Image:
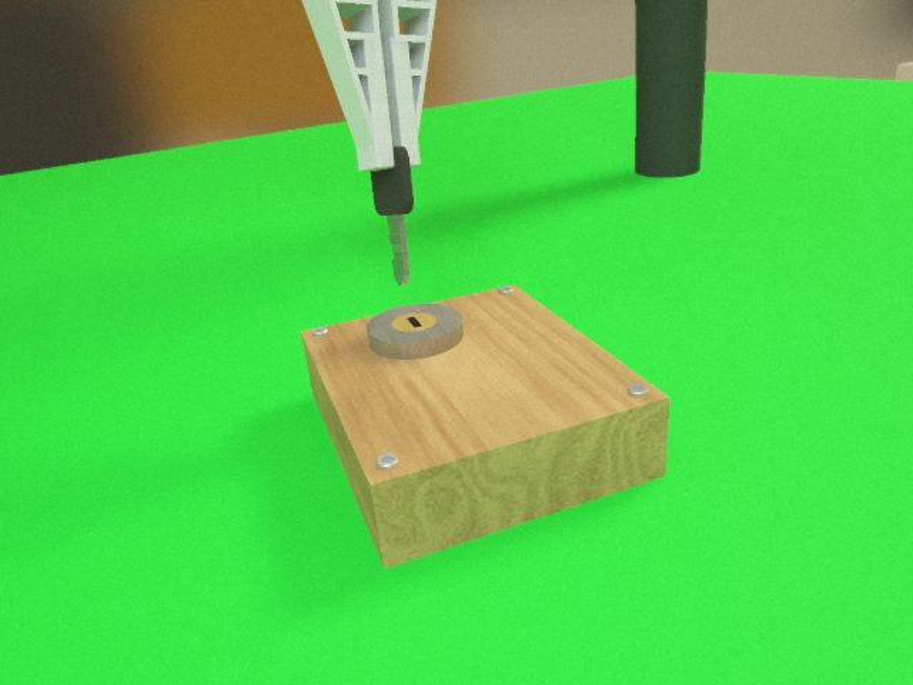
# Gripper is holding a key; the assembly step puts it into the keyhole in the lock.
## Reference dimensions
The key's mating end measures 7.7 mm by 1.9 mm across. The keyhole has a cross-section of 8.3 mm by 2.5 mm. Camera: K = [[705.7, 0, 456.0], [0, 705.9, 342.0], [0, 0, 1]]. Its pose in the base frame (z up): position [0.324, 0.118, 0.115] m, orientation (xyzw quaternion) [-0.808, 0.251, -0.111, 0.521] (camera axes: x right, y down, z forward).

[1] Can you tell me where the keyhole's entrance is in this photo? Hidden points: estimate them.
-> (414, 322)

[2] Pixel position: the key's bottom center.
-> (402, 284)

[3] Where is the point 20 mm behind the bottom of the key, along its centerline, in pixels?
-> (395, 218)

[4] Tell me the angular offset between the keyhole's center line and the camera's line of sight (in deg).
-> 66

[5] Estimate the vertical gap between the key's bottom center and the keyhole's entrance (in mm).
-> 9.7

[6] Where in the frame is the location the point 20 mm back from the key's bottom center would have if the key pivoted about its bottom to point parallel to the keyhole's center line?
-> (394, 221)

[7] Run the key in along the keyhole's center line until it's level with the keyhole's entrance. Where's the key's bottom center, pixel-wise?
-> (405, 313)

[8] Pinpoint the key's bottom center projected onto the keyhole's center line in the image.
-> (410, 292)

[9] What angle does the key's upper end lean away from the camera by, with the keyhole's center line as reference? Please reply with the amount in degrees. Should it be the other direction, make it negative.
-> 14

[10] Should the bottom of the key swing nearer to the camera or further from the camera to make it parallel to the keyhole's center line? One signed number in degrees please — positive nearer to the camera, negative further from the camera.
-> -14

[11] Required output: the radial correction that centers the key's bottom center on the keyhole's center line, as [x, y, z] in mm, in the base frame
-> [-1.2, -7.7, 0.0]

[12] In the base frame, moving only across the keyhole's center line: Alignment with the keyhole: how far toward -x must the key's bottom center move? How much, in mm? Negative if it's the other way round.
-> 1.2

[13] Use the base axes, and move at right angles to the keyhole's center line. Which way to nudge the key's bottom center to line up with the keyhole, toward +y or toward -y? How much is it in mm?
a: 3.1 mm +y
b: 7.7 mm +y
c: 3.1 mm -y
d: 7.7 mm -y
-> d

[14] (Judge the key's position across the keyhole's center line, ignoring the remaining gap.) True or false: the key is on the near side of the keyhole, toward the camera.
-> False

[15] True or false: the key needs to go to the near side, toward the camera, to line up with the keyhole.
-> True

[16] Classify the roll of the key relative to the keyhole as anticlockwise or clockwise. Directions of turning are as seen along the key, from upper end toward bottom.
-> Anticlockwise

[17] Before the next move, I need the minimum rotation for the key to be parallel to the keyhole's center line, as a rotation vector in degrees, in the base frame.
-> [12, -7, 0]
